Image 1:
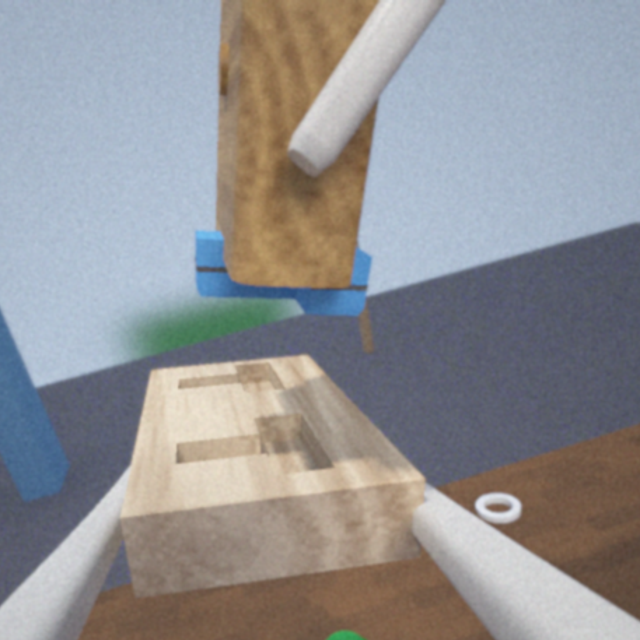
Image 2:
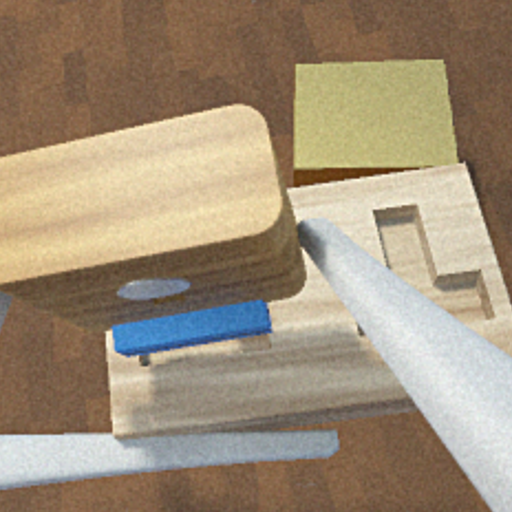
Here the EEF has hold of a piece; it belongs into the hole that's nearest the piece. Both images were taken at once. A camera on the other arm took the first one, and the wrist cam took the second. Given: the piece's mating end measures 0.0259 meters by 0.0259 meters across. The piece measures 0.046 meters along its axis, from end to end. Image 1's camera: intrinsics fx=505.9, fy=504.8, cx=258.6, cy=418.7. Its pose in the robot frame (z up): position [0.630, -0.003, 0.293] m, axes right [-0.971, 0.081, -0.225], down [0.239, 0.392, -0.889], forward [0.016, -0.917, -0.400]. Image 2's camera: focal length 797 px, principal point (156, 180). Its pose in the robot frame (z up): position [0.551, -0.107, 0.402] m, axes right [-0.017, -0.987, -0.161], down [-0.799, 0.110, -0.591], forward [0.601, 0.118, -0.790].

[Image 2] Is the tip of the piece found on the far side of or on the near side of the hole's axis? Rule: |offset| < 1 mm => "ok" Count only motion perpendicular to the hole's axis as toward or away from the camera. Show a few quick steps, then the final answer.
Image 2: tip at (190, 274), hole at (197, 295)
Image 1: tip at (269, 292), hole at (247, 445)
Let g be the gap along the axis, d the offset away from image 2's camera, and s the offset to the right in image 2
s ≈ -0.4 mm
In image 2 it looks 3.8 mm out along the axis: 0.33 g + 0.94 d = 3.8
In image 1 it looks 26.6 mm out along the axis: 0.91 g - 0.08 d + 0.41 s = 26.6
Solving: g = 28.9 mm, d = -6.1 mm
Answer: Near side
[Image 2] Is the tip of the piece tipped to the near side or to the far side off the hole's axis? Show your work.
Tip at (190, 274)
30 mm back along its center line: (147, 229)
If it were straight, that would be at (172, 204)
The difference has a component of 17.4 px to the near side
At about 6.14 px/mm, that's 17.4 / 6.14 = 2.8 mm
Its tail end leans asin(2.8 / 30) = 5° that way, so its tip points to the far side
Answer: Far side
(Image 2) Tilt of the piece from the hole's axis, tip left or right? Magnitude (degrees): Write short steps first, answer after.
Tip at (190, 274)
30 mm back along its center line: (147, 229)
If it were straight, that would be at (172, 204)
The difference has a component of 30.5 px left
At about 6.79 px/mm, that's 30.5 / 6.79 = 4.5 mm
Its tail end leans asin(4.5 / 30) = 9° that way, so its tip points right
Answer: 9 degrees right
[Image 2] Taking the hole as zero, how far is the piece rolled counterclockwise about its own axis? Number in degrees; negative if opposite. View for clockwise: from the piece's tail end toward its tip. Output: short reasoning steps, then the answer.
Across its tip, its midline runs from (125, 286) to (257, 262)
Matched to the hole, that would run from (125, 286) to (257, 262)
So it's rolled about 0°
Answer: 0
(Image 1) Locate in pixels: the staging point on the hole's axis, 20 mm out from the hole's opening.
(239, 345)
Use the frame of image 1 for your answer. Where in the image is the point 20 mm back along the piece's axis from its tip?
(279, 167)
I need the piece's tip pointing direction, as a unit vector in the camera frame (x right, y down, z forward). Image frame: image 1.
[-0.07, 0.88, 0.48]
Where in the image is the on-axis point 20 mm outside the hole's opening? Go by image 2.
(189, 261)
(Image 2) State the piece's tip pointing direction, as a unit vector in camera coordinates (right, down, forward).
[0.25, 0.33, 0.91]
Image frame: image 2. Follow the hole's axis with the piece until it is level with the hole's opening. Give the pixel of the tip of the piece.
(202, 322)
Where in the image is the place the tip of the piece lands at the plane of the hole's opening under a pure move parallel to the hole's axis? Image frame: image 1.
(277, 441)
